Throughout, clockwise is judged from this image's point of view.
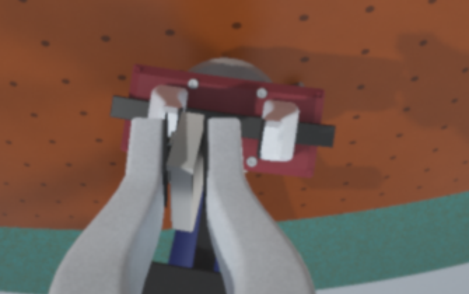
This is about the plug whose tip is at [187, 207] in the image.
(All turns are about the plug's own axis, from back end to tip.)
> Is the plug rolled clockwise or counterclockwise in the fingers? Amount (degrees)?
Clockwise, 10.8°

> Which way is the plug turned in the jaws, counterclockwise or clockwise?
Clockwise
